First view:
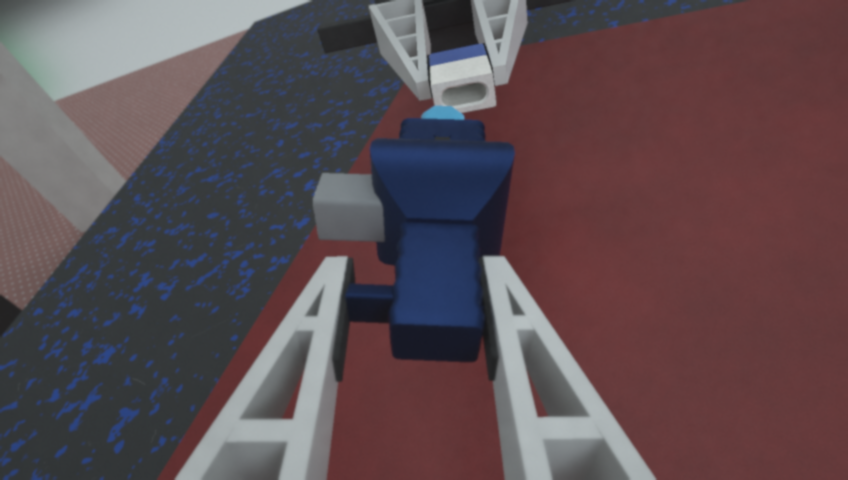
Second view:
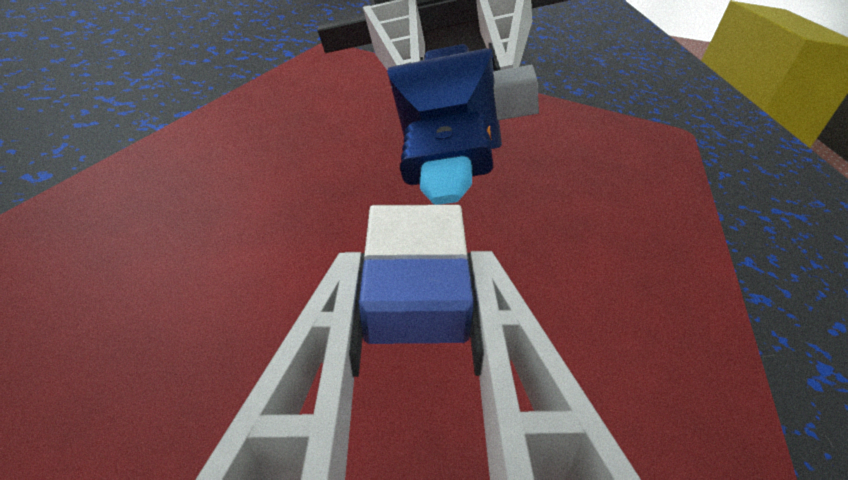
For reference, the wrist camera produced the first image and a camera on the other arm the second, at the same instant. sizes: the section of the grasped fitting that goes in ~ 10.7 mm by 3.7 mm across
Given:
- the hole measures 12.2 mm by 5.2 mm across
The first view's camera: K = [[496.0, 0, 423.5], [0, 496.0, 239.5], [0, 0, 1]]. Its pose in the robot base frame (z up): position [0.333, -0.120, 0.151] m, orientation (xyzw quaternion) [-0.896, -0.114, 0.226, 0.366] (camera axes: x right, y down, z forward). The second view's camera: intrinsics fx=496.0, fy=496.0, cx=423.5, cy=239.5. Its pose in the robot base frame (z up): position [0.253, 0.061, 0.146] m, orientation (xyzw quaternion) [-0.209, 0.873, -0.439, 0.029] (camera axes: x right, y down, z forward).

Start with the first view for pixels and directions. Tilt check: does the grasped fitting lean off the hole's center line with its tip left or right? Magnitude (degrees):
Right, 3 deg
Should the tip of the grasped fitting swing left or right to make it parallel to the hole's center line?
Left
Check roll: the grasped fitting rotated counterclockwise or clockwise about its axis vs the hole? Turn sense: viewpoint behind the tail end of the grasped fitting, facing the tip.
Clockwise
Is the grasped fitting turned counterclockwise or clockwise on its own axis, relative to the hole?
Clockwise
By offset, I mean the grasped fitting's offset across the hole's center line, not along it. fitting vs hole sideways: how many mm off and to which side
5.9 mm, left
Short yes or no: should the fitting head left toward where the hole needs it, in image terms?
No
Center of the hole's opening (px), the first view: [464, 95]
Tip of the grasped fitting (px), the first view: [443, 109]
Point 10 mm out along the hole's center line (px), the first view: [467, 112]
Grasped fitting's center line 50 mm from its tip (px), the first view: [439, 234]
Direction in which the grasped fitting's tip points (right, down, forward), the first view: [0.04, -0.65, 0.76]
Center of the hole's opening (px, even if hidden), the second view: [415, 226]
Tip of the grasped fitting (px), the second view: [445, 199]
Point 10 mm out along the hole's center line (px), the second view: [415, 194]
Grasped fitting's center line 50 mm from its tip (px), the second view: [447, 93]
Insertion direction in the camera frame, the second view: [0.02, 0.64, -0.76]
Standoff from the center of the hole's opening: 7.3 mm
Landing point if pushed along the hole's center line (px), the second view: [447, 222]
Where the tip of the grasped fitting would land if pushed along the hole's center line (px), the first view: [441, 97]
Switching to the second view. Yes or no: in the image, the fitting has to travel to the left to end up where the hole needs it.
Yes
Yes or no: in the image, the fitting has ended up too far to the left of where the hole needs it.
No
